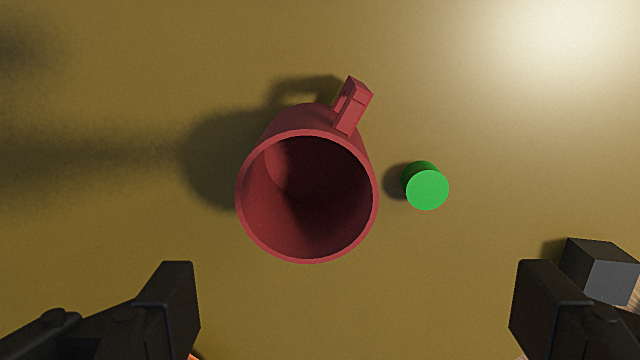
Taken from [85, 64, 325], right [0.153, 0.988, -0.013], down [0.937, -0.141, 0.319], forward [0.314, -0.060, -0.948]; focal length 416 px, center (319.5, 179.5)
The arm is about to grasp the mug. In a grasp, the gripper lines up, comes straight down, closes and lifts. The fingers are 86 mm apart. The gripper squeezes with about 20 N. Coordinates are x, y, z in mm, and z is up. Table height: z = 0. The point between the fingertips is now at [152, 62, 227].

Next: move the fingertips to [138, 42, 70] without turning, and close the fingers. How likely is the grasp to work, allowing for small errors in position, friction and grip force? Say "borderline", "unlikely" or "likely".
borderline
